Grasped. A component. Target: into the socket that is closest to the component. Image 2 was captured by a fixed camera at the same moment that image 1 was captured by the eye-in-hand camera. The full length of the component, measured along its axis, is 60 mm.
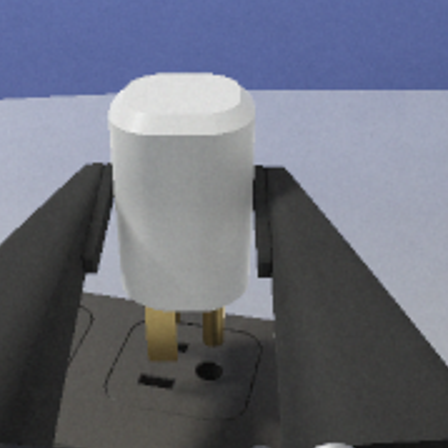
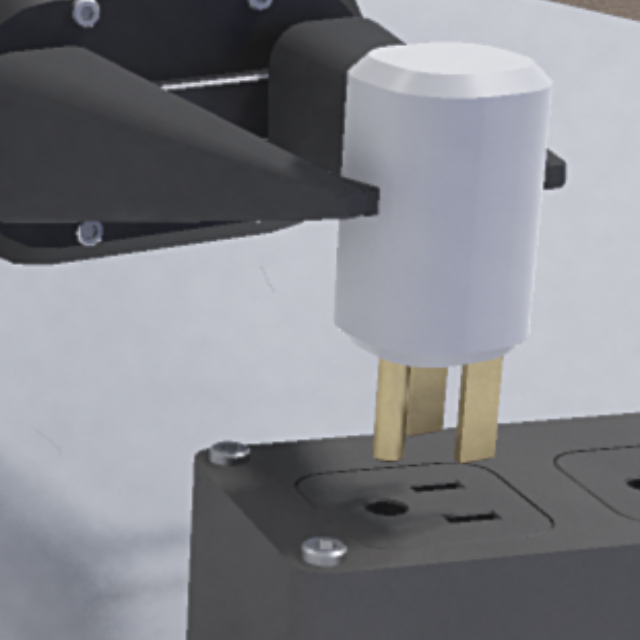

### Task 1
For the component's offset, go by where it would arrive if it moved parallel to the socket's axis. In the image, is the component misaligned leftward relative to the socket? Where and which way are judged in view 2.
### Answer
Yes
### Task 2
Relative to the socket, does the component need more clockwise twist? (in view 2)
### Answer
Yes.
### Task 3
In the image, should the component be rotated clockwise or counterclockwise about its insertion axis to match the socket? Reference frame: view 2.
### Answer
clockwise
